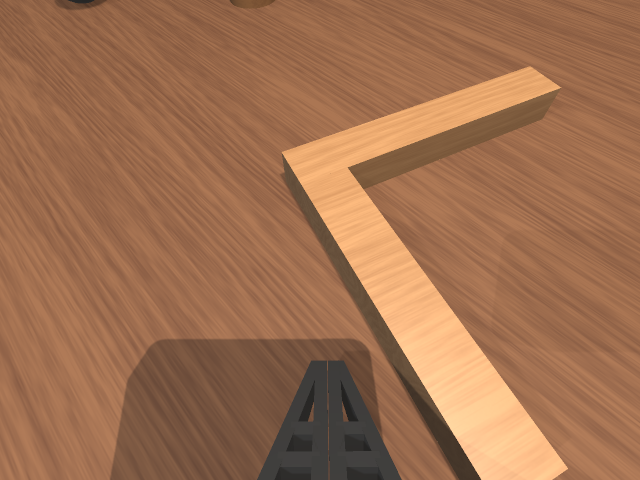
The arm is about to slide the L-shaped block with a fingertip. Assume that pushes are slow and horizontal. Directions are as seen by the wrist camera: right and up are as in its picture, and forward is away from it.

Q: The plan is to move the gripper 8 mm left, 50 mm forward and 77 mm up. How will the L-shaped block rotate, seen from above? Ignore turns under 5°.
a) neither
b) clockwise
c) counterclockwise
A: b

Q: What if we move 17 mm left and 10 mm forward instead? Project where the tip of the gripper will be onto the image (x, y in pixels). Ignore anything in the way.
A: (273, 355)

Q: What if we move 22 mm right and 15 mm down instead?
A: (402, 416)
